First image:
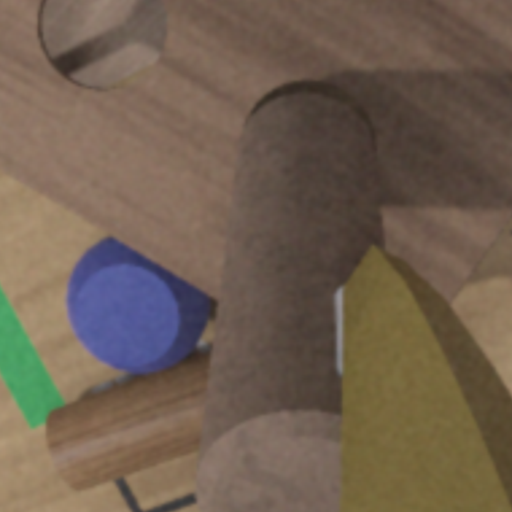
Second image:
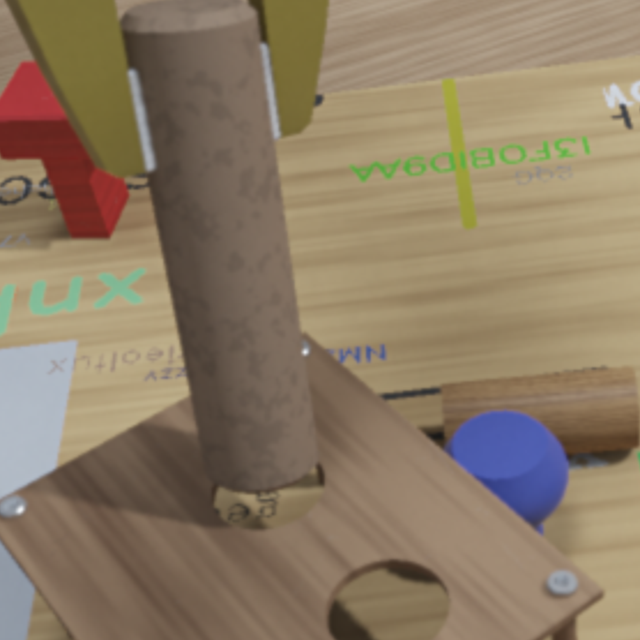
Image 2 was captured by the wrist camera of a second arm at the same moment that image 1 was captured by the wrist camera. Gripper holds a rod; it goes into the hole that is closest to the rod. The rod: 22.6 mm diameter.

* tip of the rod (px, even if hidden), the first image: (306, 150)
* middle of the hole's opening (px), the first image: (308, 146)
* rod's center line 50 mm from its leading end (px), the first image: (305, 314)
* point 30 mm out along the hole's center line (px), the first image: (291, 176)
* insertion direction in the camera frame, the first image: [0.19, -0.44, 0.88]
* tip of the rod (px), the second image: (263, 470)
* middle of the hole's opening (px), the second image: (268, 486)
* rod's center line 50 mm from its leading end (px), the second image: (221, 223)
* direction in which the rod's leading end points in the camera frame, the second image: [0.05, 0.83, 0.55]
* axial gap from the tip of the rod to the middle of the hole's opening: 4.8 mm
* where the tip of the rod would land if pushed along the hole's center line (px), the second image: (268, 487)
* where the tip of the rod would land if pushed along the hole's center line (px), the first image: (308, 146)

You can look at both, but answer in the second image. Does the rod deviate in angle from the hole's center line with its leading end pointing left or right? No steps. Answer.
left

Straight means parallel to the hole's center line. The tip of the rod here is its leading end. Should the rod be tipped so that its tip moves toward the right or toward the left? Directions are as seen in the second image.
Its tip should move toward the right.

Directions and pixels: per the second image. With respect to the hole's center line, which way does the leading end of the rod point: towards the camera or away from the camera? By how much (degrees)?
towards, 16°

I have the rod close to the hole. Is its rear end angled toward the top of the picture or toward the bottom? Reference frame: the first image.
Bottom

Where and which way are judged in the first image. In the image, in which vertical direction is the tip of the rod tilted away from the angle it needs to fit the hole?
Up

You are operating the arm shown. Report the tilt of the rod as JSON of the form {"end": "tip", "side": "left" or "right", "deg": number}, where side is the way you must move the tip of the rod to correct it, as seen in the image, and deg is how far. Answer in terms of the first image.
{"end": "tip", "side": "right", "deg": 5}

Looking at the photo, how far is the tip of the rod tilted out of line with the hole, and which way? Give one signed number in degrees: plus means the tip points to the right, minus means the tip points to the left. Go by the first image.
-5°
